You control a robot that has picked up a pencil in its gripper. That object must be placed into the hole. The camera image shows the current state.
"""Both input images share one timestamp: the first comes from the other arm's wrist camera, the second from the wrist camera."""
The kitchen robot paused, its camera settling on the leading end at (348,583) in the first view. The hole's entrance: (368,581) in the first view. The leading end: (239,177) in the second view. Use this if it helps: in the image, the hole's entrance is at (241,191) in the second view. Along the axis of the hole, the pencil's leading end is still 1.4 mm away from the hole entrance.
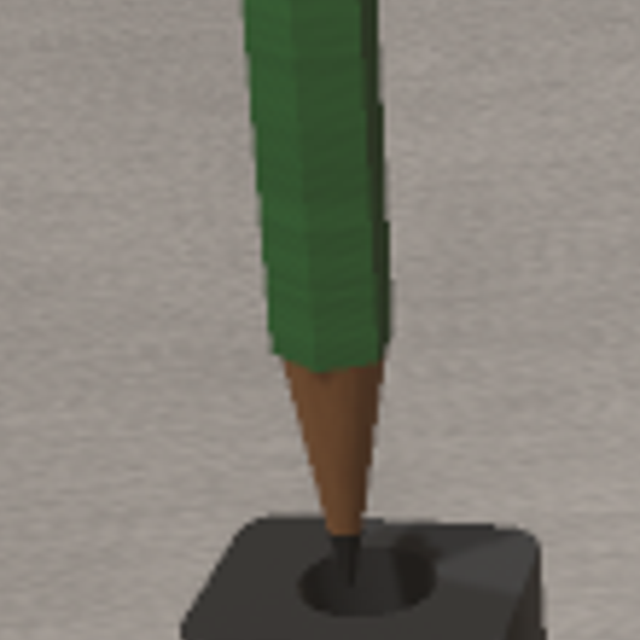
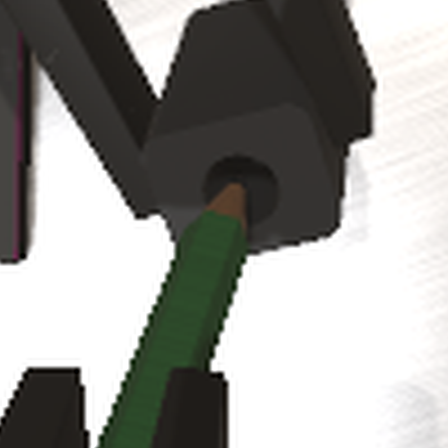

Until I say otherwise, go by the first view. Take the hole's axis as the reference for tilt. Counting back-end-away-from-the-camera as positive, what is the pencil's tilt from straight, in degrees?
-2 degrees

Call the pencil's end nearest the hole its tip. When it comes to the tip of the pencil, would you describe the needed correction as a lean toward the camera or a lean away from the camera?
Toward

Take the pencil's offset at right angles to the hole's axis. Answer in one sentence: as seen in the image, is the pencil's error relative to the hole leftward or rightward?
Its error is leftward.

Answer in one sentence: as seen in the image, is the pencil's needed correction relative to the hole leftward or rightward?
Its needed correction is rightward.

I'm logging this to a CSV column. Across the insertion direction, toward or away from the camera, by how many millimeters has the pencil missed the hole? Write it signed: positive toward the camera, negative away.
2.4

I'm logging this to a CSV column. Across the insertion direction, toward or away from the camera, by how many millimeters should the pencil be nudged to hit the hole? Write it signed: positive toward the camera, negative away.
-2.4

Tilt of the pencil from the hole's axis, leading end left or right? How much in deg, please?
Left, 3°

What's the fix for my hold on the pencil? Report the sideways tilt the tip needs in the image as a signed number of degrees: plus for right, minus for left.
3°
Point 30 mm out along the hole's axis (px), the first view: (330,254)
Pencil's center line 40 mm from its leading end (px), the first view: (318,131)
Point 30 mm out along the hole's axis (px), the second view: (222,278)
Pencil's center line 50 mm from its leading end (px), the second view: (183,330)
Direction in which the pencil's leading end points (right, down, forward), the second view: [0.06, -0.56, 0.83]
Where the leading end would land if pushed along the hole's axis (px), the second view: (240,173)
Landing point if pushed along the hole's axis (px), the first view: (350,597)

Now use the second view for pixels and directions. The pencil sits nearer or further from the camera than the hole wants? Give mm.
Nearer, 2.9 mm.

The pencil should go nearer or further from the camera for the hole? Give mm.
Further, 2.9 mm.
